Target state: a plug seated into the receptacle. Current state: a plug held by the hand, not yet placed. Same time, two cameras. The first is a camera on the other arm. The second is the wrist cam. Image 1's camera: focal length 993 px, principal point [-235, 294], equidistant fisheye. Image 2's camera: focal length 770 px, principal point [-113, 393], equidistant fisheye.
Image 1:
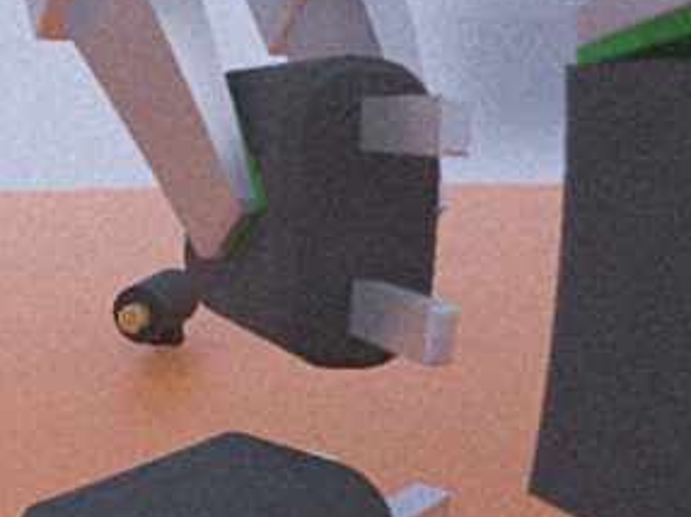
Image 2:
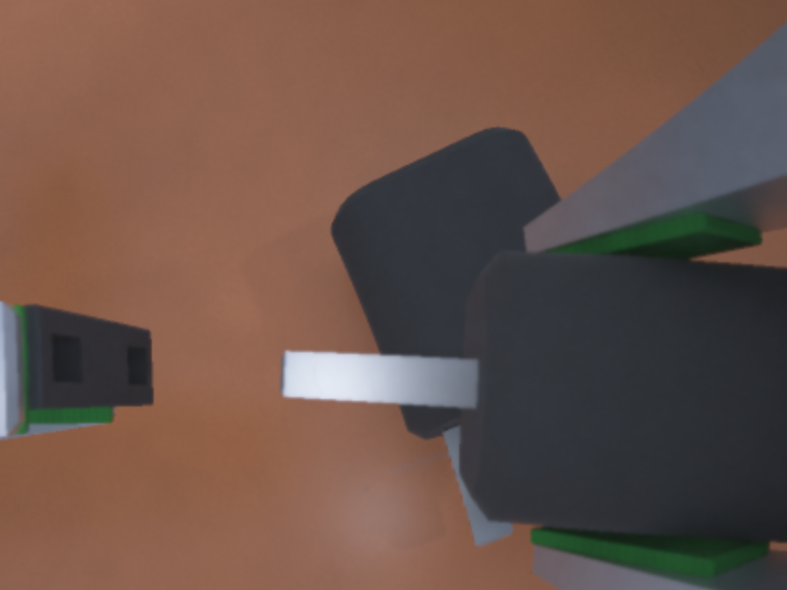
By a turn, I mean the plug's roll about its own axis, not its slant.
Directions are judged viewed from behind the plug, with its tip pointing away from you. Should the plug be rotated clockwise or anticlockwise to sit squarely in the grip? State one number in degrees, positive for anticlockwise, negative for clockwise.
0
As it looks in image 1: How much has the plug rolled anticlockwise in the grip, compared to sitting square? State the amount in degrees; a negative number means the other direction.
0
